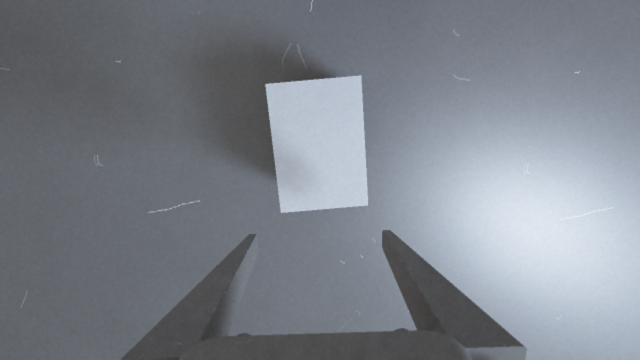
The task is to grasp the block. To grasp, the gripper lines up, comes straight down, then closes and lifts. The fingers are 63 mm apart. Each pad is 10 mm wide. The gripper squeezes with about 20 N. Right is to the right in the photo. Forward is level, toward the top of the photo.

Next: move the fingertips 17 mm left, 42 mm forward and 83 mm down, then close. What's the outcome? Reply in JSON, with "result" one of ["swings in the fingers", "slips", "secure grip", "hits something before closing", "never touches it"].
{"result": "hits something before closing"}

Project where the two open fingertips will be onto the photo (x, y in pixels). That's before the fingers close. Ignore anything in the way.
[252, 141] and [338, 139]

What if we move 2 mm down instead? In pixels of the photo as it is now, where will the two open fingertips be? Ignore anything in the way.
[258, 241] and [381, 237]

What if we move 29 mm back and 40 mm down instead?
[270, 258] and [367, 255]
